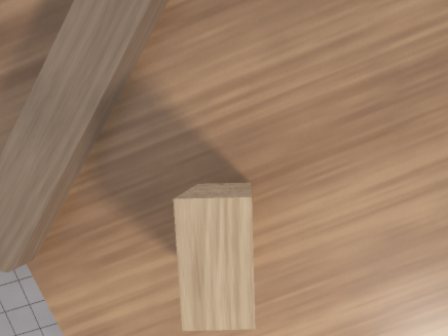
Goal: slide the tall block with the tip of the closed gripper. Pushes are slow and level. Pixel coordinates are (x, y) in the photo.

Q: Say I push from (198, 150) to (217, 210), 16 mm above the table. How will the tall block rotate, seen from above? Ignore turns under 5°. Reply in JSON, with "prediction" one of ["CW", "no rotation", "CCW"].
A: {"prediction": "no rotation"}
